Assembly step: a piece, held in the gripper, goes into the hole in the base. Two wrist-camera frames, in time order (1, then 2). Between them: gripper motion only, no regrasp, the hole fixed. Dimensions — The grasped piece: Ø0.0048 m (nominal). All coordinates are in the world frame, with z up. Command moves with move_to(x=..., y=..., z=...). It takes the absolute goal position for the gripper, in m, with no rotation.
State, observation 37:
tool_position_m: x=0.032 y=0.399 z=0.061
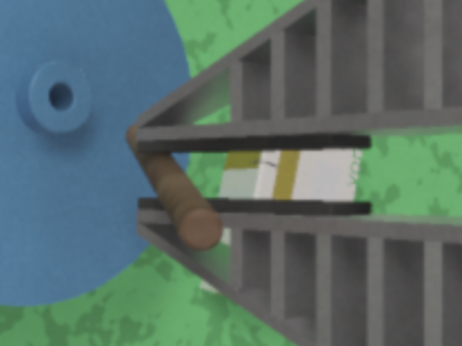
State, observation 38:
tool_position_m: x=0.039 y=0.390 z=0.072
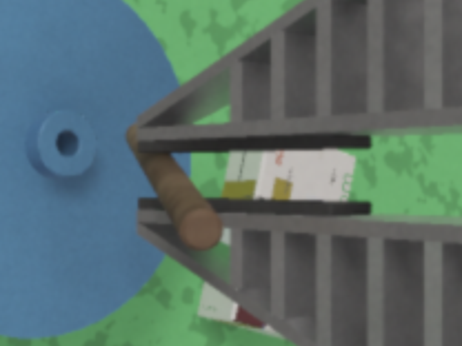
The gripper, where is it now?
x=0.039 y=0.390 z=0.072
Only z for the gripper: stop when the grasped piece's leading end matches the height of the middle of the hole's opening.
move_to(x=0.039, y=0.390, z=0.051)
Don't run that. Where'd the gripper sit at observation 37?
x=0.032 y=0.399 z=0.061
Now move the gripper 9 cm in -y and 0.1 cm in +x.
move_to(x=0.040, y=0.300, z=0.072)
